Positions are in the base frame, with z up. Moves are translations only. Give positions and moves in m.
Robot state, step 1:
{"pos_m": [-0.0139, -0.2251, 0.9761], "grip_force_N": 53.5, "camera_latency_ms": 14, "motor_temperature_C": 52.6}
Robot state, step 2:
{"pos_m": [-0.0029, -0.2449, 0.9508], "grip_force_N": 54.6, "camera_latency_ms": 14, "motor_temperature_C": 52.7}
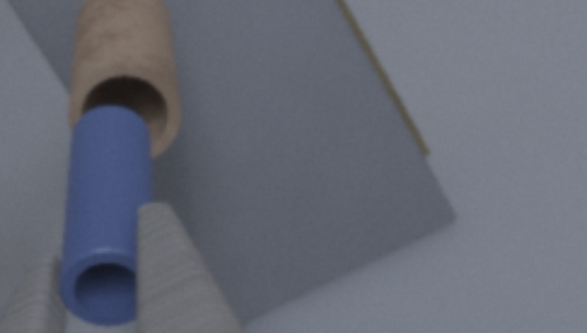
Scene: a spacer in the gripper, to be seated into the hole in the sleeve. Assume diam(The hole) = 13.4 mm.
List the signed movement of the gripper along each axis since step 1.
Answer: [0.0110, -0.0198, -0.0253]
